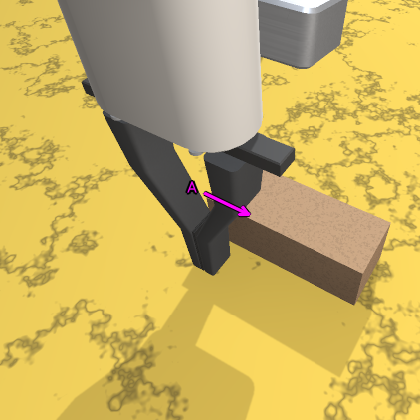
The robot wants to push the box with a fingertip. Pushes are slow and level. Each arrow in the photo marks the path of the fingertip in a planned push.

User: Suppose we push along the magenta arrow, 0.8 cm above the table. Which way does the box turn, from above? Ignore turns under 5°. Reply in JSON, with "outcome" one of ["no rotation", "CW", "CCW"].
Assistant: {"outcome": "no rotation"}
